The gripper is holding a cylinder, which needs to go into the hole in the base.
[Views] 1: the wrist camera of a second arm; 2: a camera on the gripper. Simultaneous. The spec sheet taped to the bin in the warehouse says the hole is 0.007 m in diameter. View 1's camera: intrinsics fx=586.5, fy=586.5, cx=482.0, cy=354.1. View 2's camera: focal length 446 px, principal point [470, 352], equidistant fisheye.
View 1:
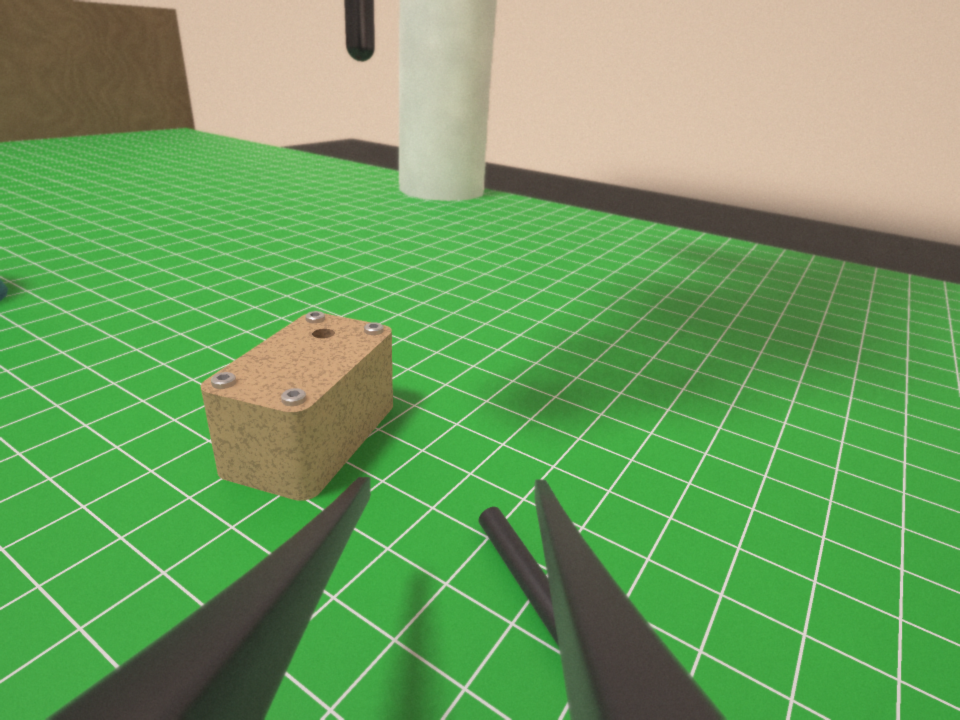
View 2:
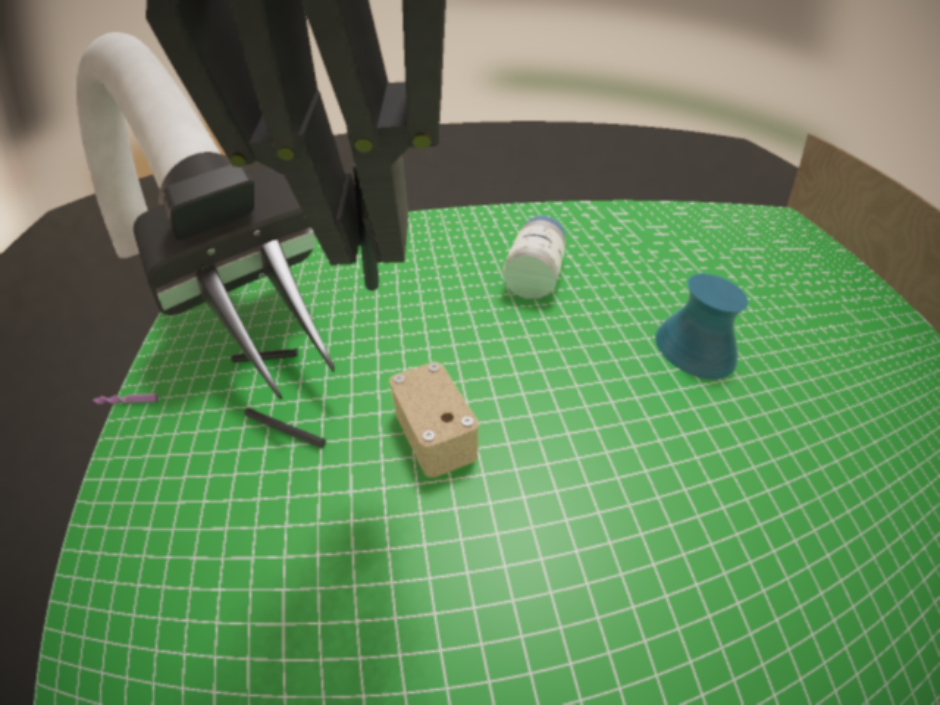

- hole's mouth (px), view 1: [323, 333]
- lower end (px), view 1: [360, 61]
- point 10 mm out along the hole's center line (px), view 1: [321, 304]
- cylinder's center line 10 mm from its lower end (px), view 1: [359, 10]
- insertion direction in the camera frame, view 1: [-0.06, 0.88, 0.47]
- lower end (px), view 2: [372, 289]
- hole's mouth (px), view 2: [447, 417]
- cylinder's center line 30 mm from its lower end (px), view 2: [366, 225]
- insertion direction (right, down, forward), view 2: [0.01, 0.74, 0.67]
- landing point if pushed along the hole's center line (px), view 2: [395, 414]
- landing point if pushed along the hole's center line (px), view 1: [372, 367]

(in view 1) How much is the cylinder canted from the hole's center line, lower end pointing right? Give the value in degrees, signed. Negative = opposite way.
-0.7

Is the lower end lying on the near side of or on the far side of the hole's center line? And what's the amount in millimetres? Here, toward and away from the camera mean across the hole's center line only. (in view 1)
near side, 24.0 mm

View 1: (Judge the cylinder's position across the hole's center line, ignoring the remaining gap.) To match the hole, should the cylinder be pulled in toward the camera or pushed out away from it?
Pushed out

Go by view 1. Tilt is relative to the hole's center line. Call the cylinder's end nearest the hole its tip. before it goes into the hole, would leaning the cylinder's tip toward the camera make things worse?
yes

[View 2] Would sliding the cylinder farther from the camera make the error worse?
Yes

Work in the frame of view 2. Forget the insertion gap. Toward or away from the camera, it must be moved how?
Toward the camera
